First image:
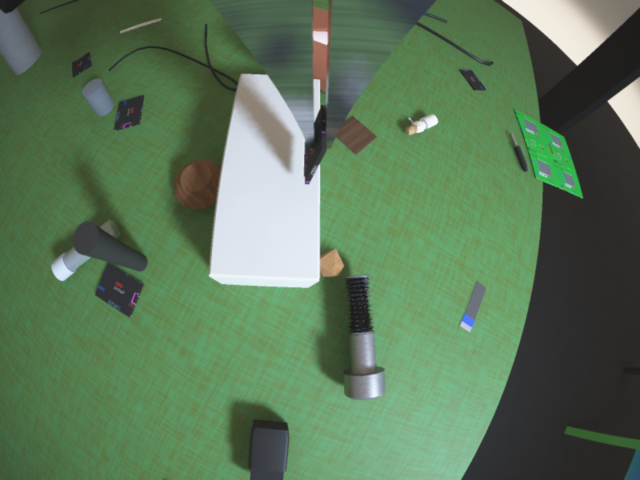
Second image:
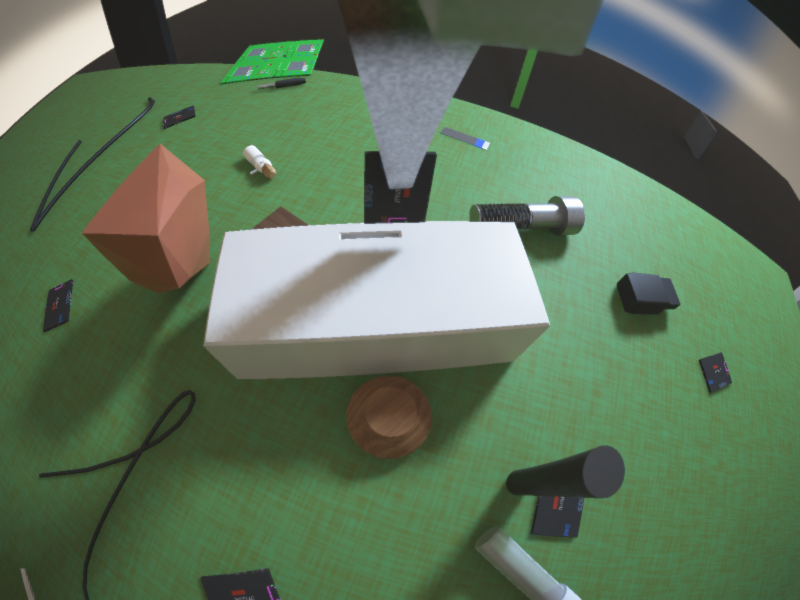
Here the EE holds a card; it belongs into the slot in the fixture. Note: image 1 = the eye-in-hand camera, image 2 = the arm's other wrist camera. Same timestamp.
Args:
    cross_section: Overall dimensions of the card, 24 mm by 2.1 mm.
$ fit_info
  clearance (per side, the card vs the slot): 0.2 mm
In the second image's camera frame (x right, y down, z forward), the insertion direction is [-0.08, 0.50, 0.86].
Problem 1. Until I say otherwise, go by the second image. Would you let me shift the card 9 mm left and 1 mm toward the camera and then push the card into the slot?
Not yet. Swing the card's rear end 4 degrees toward the camera, pivoting on its lower end. Then make that move, and guide it straight in.
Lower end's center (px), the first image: (307, 163)
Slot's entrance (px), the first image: (306, 156)
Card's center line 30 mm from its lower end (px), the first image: (322, 128)
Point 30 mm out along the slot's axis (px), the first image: (315, 122)
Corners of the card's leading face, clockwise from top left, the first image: (305, 143), (309, 144), (308, 184), (304, 184)
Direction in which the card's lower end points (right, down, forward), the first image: [-0.24, 0.24, 0.94]
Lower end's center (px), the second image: (394, 221)
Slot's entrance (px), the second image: (370, 234)
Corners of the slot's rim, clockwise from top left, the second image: (340, 233), (399, 231), (400, 236), (340, 238)
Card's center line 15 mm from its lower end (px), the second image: (397, 191)
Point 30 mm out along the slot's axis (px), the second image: (372, 178)
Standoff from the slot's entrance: 8 mm
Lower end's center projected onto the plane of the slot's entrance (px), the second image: (393, 235)
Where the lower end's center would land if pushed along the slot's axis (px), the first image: (305, 170)
